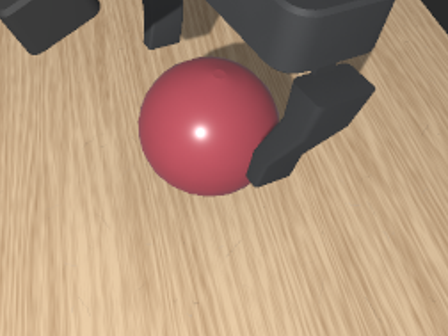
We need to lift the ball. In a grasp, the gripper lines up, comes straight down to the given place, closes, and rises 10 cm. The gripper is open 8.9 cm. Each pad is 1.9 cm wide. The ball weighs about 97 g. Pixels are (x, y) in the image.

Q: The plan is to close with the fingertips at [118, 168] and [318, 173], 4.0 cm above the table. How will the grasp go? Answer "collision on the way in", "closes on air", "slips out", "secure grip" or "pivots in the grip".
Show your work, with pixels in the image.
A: Way in: clear.
The fingers overlap it by 1.7 cm from their tips.
They meet a corner or a slope.
That's too steep for friction to hold.
Answer: slips out
